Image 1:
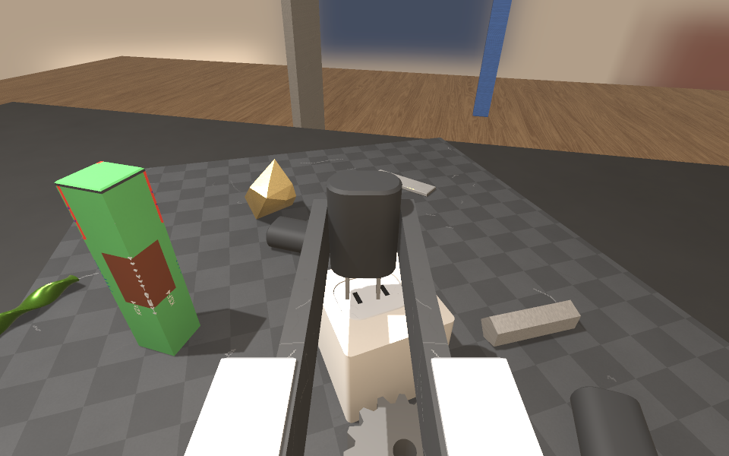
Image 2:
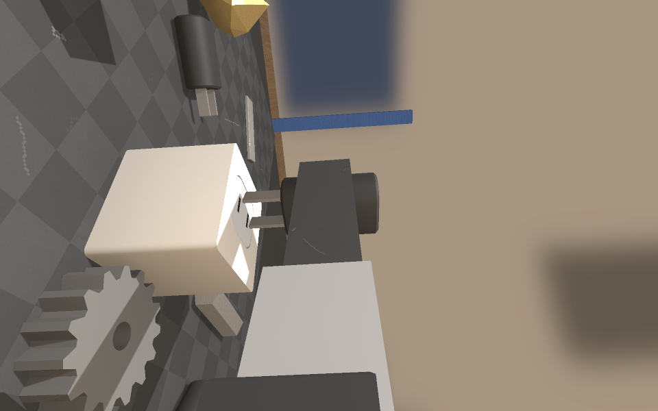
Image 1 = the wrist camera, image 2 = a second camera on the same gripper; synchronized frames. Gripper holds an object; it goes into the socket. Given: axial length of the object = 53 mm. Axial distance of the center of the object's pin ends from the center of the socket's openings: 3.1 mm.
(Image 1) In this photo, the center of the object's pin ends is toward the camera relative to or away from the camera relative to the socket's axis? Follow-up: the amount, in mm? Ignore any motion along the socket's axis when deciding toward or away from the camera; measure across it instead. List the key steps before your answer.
Image 1: leading end at (362, 294), socket at (371, 293)
Image 2: leading end at (247, 210), socket at (243, 212)
Let g be the gap along the axis, d the offset away from image 1's camera, and s the offset to the right in image 1
s ≈ -3.5 mm
In image 1 it looks -0.4 mm out along the axis: 0.72 g + 0.7 d + 0.01 s = -0.4
In image 2 it looks 1.5 mm out along the axis: 0.96 g + 0.24 d + 0.16 s = 1.5
Solving: g = 3.1 mm, d = -3.7 mm
=> Toward, 3.7 mm

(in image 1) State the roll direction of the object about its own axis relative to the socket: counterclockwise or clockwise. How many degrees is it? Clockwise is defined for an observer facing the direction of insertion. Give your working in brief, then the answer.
Across its leading end, its midline runs from (345, 294) to (379, 294)
Matched to the socket, that would run from (346, 299) to (378, 290)
So it's rolled about 23° clockwise
=> Clockwise, 23°

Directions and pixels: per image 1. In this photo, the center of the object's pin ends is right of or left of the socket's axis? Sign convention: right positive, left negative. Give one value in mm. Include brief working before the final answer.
Leading end at (362, 294), socket at (371, 293)
Gap along the axis ≈ 3.1 mm
Pushed straight in, it lands at (362, 299)
Its miss has a component of 8.2 px left
Scale that way ≈ 2.32 px/mm
Offset = 8.2 / 2.32 = 3.5 mm
=> -3.5
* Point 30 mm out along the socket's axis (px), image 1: (372, 237)
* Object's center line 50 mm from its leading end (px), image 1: (364, 188)
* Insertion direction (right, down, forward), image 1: [-0.01, 0.83, 0.56]
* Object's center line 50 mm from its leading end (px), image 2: (368, 203)
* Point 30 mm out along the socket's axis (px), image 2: (313, 209)
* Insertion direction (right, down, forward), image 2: [-1.00, 0.06, 0.04]
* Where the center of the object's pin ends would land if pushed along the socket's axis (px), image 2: (239, 210)
